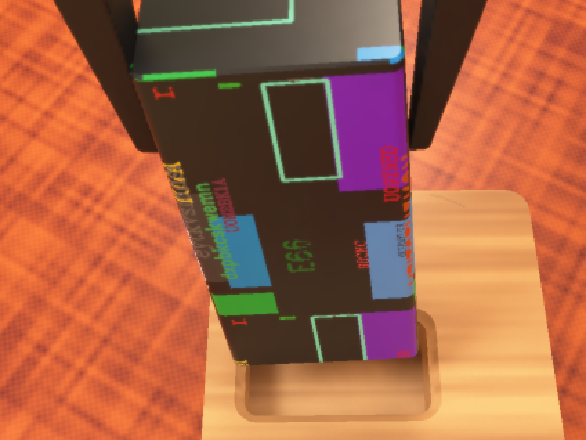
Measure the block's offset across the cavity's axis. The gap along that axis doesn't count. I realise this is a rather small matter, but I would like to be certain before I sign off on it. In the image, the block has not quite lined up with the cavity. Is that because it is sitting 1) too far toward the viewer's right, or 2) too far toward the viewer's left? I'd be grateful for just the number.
2
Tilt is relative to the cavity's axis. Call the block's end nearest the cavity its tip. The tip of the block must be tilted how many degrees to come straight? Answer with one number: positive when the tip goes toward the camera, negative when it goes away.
-4°
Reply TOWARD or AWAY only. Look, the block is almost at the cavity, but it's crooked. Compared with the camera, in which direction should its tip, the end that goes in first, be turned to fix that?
AWAY
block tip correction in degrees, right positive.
-5
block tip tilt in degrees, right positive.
5
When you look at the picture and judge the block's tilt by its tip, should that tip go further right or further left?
The tip should go further left.
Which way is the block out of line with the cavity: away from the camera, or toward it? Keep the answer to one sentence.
It is out of line away from the camera.
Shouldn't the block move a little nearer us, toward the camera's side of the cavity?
Yes
